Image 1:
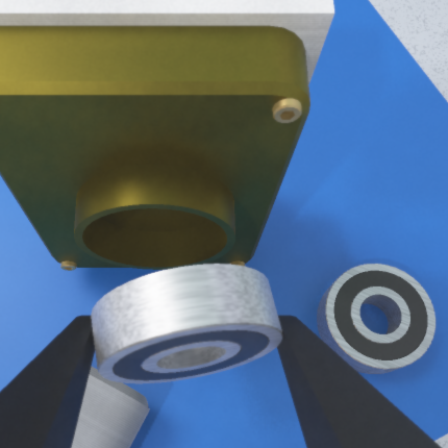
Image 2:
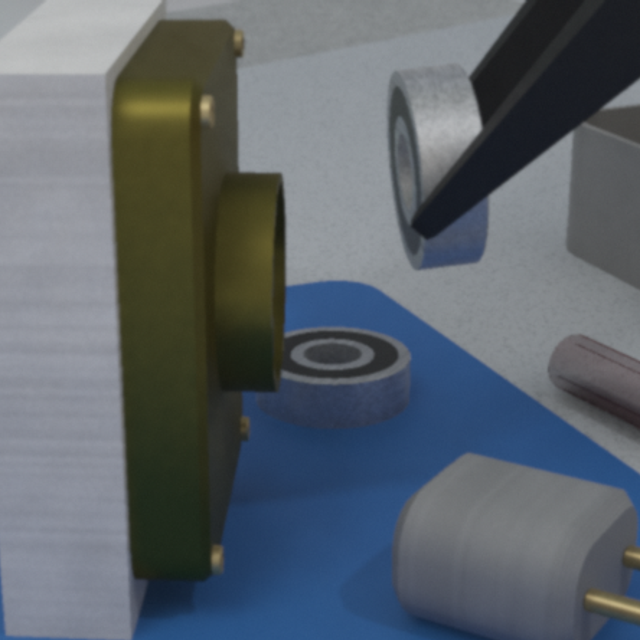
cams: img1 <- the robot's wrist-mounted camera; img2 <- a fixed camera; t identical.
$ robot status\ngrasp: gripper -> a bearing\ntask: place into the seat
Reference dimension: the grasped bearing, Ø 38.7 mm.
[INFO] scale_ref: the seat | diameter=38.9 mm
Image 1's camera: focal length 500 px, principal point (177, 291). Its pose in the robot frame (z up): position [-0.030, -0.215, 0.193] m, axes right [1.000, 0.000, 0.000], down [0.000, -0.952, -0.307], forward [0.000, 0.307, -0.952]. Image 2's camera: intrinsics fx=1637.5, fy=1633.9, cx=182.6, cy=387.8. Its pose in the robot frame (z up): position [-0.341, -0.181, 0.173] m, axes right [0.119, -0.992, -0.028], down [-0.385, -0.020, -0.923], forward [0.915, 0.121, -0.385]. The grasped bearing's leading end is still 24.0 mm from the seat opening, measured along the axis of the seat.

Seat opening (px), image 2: (279, 282)
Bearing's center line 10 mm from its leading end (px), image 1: (189, 349)
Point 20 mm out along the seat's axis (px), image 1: (154, 313)
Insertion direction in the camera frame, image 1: [0.00, -0.95, 0.31]
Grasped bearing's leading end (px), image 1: (181, 305)
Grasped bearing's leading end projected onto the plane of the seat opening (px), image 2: (281, 170)
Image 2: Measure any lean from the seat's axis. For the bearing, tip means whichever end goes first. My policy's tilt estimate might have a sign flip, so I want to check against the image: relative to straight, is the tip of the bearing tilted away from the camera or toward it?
The tip is tilted toward the camera.
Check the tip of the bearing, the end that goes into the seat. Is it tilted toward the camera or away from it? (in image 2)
Toward the camera
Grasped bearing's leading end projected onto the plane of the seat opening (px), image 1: (180, 205)
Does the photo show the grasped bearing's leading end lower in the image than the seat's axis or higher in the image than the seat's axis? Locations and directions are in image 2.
Higher
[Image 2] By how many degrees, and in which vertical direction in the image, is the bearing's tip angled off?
7° down
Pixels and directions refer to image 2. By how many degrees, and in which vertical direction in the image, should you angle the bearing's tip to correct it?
7° up
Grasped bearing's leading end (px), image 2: (405, 171)
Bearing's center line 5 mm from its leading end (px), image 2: (430, 168)
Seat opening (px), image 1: (155, 241)
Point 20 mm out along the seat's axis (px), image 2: (382, 284)
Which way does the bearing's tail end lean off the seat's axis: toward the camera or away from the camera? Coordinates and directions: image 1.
Toward
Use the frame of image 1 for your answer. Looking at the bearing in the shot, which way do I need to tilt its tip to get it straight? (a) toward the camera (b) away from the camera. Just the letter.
a
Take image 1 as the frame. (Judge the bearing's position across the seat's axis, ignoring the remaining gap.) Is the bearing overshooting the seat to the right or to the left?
right
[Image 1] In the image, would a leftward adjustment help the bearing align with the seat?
Yes
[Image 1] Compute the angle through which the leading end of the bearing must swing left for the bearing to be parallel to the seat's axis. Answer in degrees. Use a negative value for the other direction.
-10
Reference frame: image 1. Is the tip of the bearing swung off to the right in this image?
No.
